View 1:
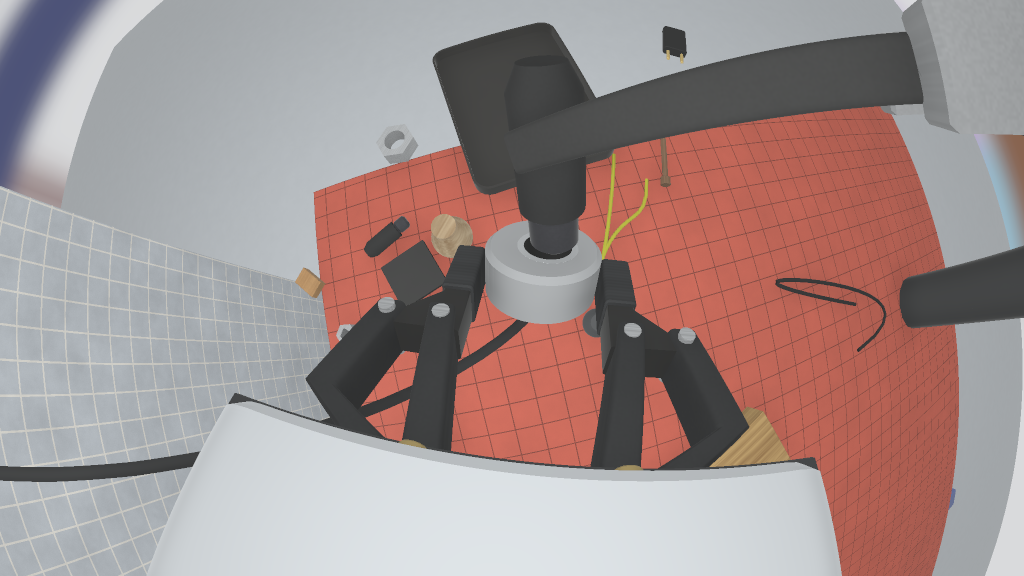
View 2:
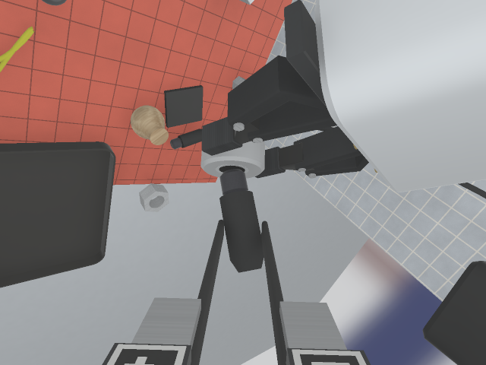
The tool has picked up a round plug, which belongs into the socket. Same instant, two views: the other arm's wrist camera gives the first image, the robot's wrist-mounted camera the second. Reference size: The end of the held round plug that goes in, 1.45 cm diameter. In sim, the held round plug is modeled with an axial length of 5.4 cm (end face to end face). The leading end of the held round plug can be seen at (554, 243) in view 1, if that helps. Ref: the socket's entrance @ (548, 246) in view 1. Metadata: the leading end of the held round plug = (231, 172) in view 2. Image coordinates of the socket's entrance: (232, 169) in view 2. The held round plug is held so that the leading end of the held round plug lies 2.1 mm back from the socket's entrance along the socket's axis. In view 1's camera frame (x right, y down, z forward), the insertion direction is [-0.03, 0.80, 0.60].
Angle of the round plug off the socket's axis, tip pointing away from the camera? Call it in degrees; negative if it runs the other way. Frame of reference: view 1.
+10
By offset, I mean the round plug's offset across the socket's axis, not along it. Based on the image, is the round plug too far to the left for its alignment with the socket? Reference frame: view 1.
No
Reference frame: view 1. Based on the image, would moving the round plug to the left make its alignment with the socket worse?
No
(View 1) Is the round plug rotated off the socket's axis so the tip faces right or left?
Right
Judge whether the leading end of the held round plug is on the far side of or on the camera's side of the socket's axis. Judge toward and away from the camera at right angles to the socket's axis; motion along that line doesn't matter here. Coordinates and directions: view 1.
Camera's side
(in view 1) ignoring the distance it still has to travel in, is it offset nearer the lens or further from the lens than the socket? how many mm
nearer the lens, 1.3 mm
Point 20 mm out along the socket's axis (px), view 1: (553, 186)
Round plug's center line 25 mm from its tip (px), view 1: (550, 170)
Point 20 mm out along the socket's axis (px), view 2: (230, 204)
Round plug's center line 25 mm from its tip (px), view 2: (239, 215)
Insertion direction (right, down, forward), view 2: [0.03, -0.96, 0.27]
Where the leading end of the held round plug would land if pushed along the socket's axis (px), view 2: (231, 168)
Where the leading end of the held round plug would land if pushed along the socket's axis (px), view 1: (553, 248)
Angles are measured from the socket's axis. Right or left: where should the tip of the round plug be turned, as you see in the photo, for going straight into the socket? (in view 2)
right
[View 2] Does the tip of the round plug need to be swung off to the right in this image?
Yes.
